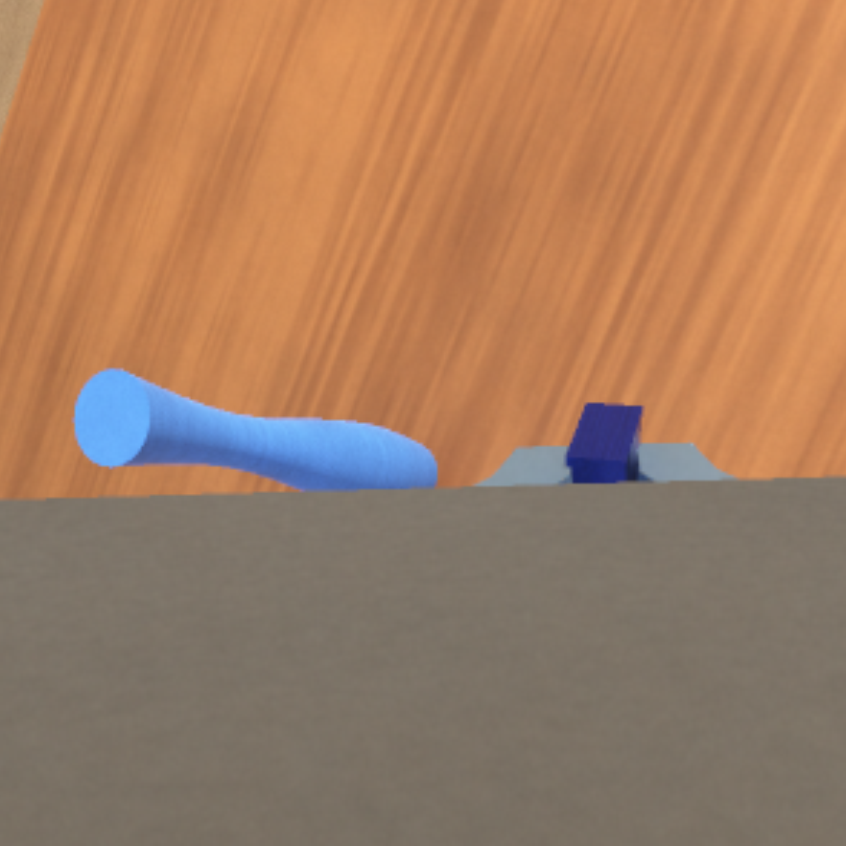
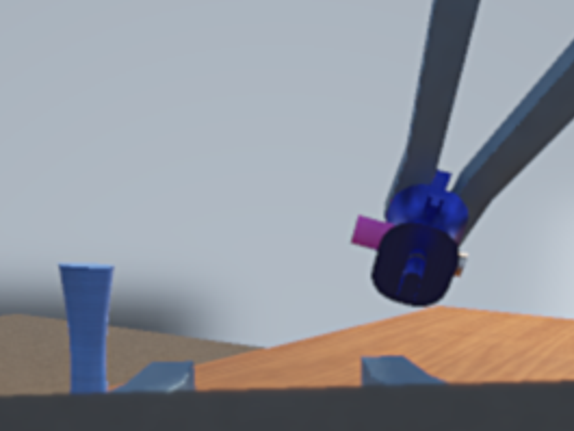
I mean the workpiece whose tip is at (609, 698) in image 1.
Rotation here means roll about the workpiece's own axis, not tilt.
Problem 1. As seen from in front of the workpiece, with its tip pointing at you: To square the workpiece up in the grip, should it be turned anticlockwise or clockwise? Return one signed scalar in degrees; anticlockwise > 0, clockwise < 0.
-11
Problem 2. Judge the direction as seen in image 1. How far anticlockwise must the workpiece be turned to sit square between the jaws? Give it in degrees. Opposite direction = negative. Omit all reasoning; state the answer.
+11
